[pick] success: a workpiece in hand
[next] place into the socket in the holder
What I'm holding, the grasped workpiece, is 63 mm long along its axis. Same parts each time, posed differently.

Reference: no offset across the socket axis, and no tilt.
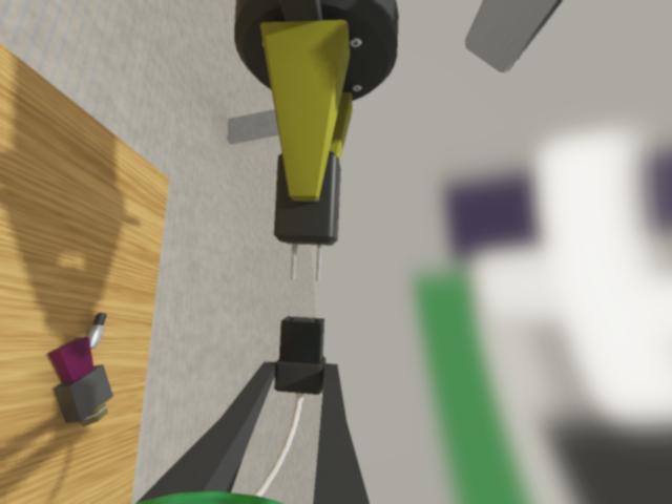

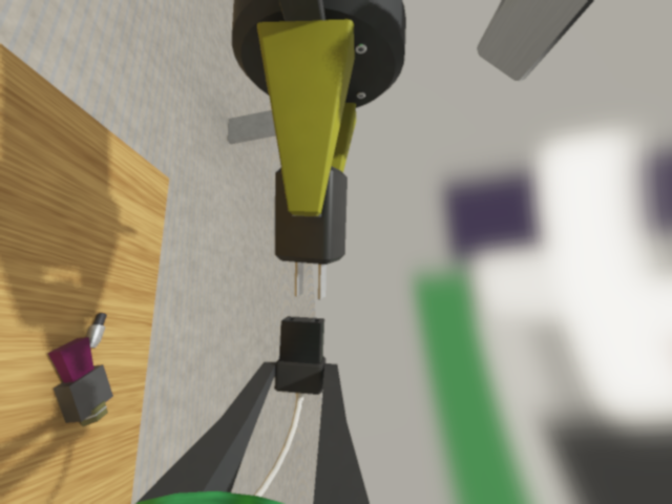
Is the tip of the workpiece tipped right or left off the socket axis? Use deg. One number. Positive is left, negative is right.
-2
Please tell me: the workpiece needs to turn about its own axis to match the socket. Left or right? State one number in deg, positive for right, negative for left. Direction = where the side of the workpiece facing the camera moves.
+16
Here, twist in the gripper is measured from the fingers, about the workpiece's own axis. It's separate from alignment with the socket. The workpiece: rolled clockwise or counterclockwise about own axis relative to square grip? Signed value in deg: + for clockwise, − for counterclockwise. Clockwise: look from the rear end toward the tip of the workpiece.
+16
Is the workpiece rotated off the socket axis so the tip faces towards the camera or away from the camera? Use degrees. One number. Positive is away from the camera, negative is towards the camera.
+8
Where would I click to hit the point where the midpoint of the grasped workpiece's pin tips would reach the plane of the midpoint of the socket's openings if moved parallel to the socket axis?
(309, 319)
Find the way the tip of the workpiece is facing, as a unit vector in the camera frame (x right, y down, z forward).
[-0.03, 0.99, 0.11]
